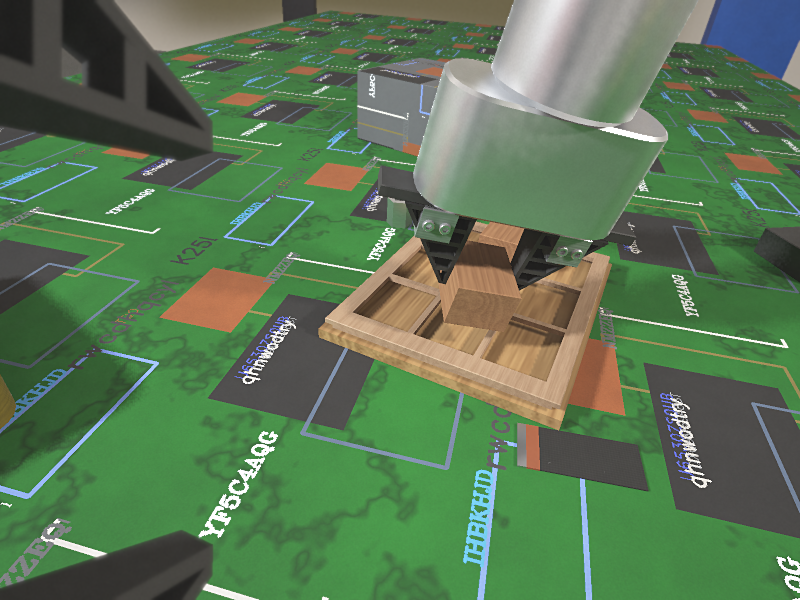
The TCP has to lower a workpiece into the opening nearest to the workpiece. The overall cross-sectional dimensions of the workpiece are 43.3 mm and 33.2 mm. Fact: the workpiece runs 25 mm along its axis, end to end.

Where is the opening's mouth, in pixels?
x=457, y=322
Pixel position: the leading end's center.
x=468, y=300
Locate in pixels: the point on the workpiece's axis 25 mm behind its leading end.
x=484, y=265
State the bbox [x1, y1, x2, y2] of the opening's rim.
[413, 294, 499, 355]
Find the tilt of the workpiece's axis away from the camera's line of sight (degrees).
53°
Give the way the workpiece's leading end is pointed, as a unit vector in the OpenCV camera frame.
[-0.24, 0.73, 0.64]
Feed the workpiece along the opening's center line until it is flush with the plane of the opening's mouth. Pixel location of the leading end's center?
x=464, y=322
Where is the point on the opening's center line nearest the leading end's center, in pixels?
x=461, y=300
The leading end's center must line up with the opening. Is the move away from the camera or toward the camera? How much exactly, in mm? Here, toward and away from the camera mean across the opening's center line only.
toward, 1.3 mm
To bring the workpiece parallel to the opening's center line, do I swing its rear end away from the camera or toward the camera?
away
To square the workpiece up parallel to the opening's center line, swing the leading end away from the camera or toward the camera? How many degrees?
toward, 4°
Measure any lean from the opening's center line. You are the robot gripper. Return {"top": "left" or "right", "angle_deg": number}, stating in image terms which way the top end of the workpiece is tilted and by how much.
{"top": "right", "angle_deg": 12}
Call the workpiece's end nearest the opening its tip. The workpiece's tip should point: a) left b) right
b
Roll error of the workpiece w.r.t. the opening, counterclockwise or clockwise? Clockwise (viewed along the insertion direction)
counterclockwise
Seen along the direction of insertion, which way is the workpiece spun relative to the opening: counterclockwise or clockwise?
It's spun counterclockwise.
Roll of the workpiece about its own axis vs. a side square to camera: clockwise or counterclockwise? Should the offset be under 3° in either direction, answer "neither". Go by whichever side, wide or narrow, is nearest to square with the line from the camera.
counterclockwise
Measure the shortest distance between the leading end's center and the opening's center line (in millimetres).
4.1 mm
